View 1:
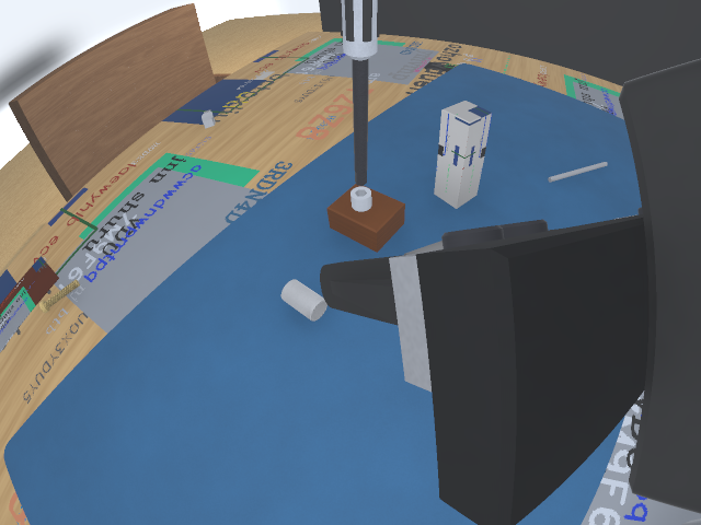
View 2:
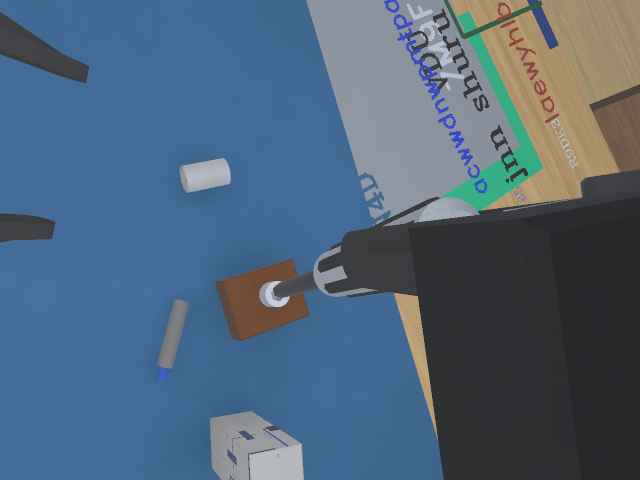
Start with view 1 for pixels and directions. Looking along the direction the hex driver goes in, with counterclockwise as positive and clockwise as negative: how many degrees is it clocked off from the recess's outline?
-6.4°

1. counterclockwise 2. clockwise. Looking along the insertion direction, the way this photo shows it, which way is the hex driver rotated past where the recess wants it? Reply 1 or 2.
2

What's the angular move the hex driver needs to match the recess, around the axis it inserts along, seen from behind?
6.4 degrees counterclockwise

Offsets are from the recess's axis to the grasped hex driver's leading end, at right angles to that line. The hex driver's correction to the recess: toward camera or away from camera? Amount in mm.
Away from camera, 2.9 mm.

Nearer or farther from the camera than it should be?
nearer

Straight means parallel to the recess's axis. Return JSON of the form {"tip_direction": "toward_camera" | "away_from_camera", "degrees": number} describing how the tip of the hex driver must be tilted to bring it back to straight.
{"tip_direction": "toward_camera", "degrees": 8.1}

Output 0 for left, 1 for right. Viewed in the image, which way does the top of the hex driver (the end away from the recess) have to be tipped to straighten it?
0
